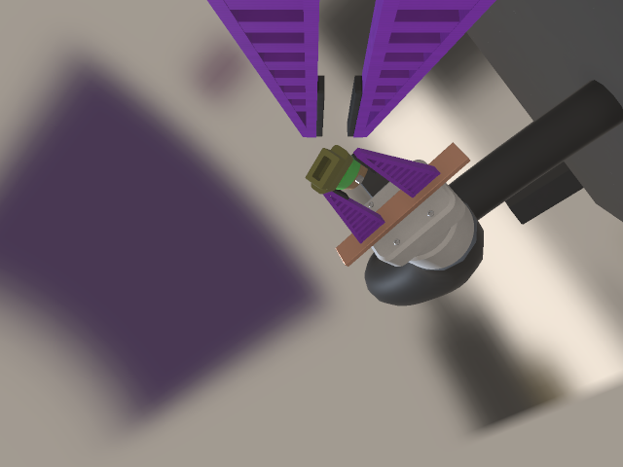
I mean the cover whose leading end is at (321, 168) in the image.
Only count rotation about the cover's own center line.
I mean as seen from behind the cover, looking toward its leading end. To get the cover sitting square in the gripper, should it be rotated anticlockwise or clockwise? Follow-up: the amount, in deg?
Anticlockwise, 14°
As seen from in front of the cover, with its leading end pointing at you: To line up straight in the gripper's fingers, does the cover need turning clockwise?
Yes
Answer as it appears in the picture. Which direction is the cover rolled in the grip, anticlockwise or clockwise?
Anticlockwise
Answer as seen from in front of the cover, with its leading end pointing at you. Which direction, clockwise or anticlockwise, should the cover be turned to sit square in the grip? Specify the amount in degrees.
Clockwise, 14°
